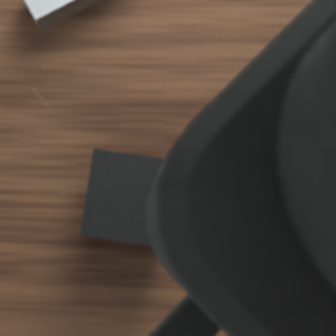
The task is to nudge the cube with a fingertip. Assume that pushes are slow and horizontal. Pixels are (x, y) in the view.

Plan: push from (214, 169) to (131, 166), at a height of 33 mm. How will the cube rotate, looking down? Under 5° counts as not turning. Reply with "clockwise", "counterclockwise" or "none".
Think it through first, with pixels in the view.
In the view, it goes mostly left.
The center of mass is at (129, 199).
The push's line passes above the center of mass.
Pushing left, above the center of mass, turns it counterclockwise.
Answer: counterclockwise
